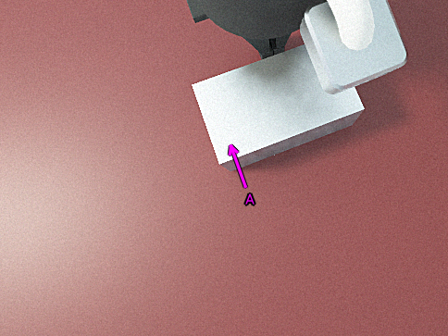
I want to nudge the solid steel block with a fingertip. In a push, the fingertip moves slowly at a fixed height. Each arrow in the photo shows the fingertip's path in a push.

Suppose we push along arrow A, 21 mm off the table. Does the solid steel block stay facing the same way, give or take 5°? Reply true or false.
false
